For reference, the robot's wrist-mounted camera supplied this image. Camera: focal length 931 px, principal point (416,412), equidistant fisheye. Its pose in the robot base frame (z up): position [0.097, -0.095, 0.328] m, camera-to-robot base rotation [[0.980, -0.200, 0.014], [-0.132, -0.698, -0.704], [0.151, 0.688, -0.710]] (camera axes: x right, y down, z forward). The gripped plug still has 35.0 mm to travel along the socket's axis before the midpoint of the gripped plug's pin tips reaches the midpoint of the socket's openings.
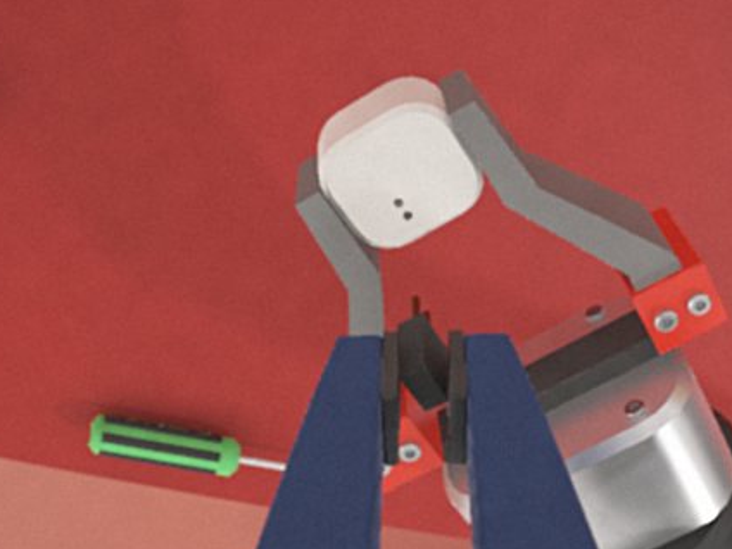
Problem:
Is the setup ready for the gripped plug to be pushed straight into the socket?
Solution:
No. Swing the gripped plug's tail end 4° right, pivoting on its leading end. Then slide it straight in.
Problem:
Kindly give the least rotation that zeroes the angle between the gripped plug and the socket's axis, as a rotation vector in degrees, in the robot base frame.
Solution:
[-2, 4, 0]
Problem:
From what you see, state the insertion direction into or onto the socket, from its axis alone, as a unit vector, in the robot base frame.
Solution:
[0.05, -0.08, -1.00]
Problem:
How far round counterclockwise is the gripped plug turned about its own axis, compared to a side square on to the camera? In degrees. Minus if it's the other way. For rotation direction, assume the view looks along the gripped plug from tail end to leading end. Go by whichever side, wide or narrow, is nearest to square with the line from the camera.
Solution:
28
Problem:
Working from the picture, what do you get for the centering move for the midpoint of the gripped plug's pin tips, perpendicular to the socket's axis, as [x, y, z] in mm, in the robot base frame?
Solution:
[-0.2, -0.2, 0.0]
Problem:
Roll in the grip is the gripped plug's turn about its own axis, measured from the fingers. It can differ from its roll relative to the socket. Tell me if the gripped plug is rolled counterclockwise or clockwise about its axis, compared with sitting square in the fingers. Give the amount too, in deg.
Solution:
counterclockwise, 29°
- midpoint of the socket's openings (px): (403,209)
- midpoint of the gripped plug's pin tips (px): (421,306)
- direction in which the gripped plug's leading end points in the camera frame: [-0.02, -0.67, 0.74]
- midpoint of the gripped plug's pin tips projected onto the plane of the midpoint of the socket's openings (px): (404,208)
